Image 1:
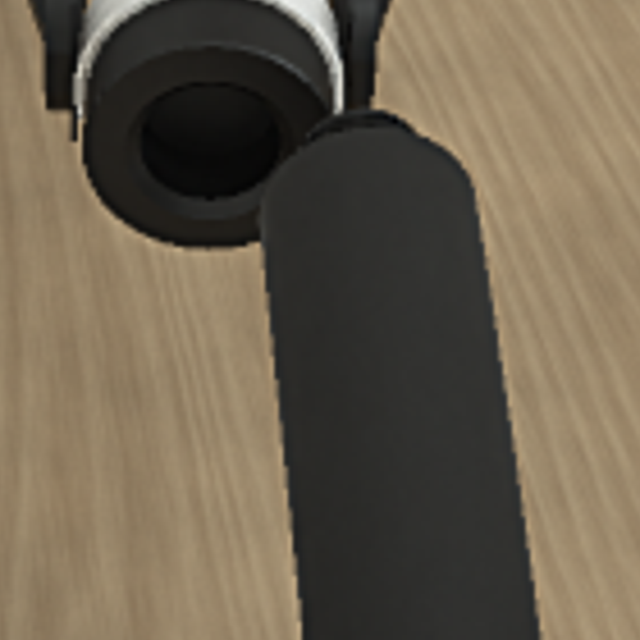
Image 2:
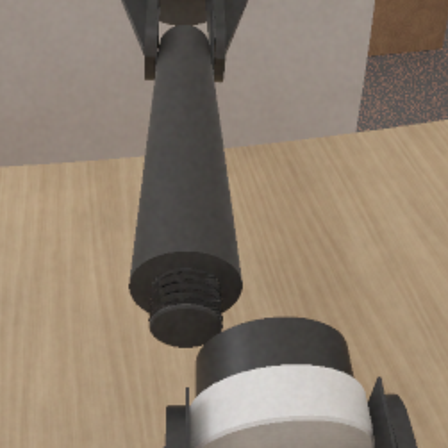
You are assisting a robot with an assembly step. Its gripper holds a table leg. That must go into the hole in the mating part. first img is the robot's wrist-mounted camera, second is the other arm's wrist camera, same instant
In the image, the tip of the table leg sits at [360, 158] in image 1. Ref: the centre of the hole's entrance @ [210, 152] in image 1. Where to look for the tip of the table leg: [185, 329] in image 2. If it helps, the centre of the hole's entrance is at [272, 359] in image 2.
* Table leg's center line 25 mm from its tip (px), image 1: [378, 294]
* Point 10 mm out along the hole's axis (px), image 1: [210, 201]
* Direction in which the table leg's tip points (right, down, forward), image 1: [0.00, -0.46, 0.89]
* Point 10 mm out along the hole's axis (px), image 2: [267, 322]
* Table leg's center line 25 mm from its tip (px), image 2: [185, 244]
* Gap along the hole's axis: 6.0 mm
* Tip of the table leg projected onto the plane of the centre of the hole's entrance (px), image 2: [186, 352]
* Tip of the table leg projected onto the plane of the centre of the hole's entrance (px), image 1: [356, 130]
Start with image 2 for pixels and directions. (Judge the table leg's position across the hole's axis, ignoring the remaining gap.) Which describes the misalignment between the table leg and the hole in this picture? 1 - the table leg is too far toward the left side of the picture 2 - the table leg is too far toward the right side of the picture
1
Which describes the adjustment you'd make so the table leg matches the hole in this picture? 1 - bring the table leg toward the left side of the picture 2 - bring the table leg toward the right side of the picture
2
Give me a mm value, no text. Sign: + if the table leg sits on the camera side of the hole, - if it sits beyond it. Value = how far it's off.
5.3
